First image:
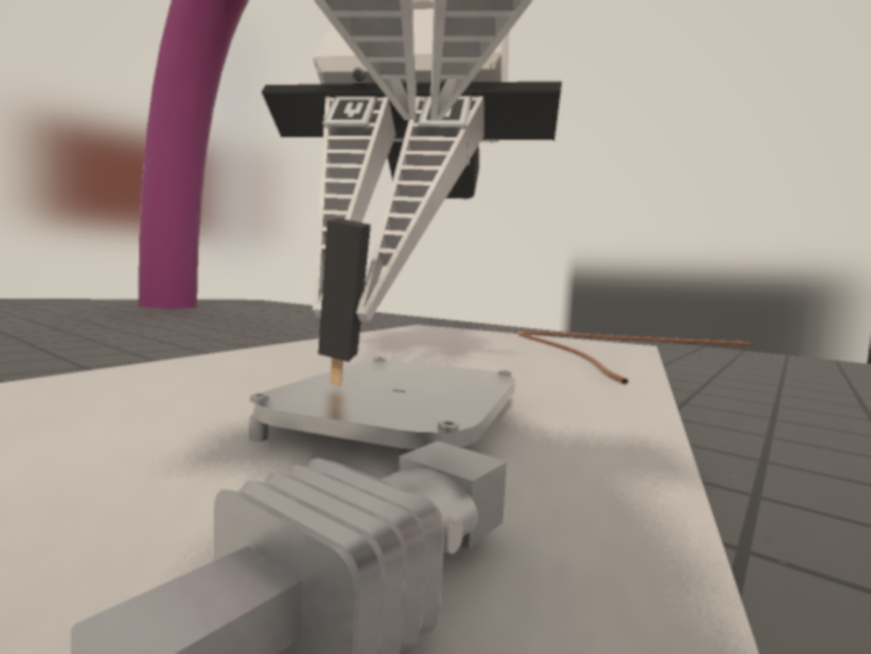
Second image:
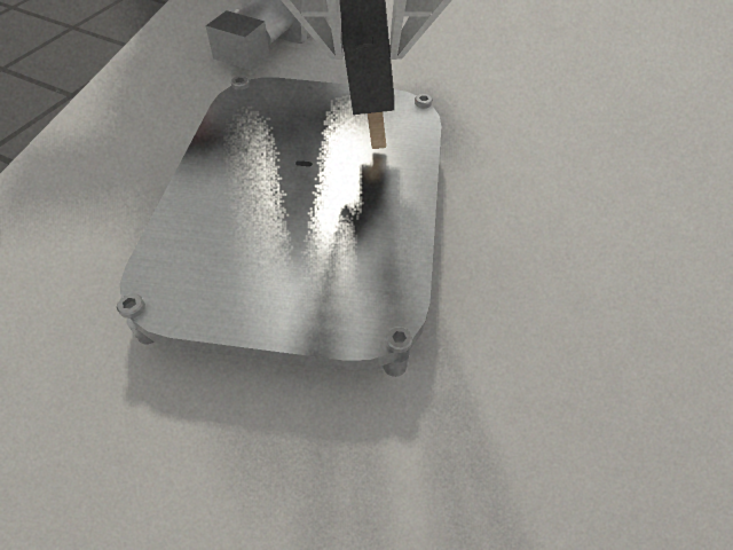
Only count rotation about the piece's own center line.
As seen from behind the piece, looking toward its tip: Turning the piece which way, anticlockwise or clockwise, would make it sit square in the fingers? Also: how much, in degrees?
3° anticlockwise

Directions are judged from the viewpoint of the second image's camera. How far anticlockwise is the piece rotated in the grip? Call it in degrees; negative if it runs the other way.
-3

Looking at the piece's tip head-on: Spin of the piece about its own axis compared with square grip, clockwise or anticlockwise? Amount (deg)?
3° anticlockwise
